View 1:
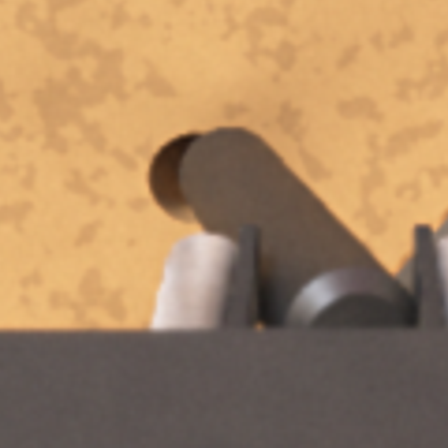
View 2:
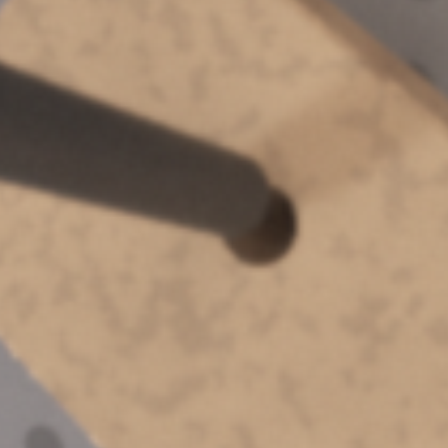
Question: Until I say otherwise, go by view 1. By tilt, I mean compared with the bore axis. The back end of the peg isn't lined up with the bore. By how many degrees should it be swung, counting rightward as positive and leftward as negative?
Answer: -9.9°
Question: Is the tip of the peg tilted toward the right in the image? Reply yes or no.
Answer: no
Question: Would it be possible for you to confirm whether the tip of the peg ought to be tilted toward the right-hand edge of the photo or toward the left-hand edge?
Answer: It ought to be tilted toward the right-hand edge.
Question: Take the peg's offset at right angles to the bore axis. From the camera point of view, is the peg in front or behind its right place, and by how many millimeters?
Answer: In front, 2.3 mm
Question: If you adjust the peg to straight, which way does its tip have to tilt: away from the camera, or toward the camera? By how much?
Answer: Toward the camera, 13.2 degrees
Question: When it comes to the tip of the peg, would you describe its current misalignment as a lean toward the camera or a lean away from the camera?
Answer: Away
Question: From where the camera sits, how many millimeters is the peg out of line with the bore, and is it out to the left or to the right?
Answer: 3.0 mm, to the right
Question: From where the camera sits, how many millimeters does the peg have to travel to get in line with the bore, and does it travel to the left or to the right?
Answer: 3.0 mm, to the left
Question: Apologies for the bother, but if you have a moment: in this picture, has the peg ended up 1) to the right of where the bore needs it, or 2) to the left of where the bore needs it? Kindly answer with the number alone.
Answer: 1
